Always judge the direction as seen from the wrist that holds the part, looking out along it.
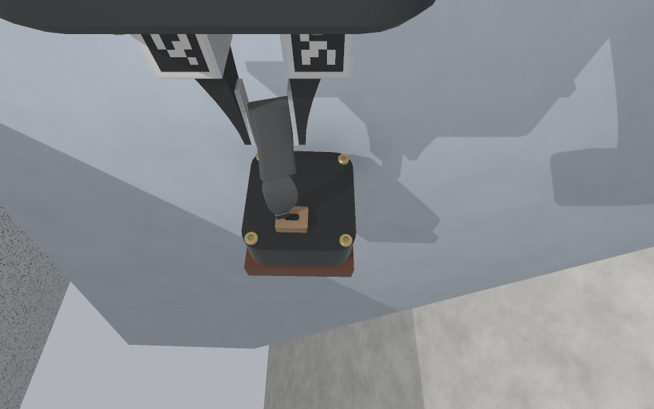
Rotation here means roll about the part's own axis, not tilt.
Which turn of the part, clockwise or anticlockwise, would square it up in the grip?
clockwise
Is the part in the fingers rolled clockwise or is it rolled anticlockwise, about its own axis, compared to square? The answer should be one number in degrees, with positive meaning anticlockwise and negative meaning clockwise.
+21
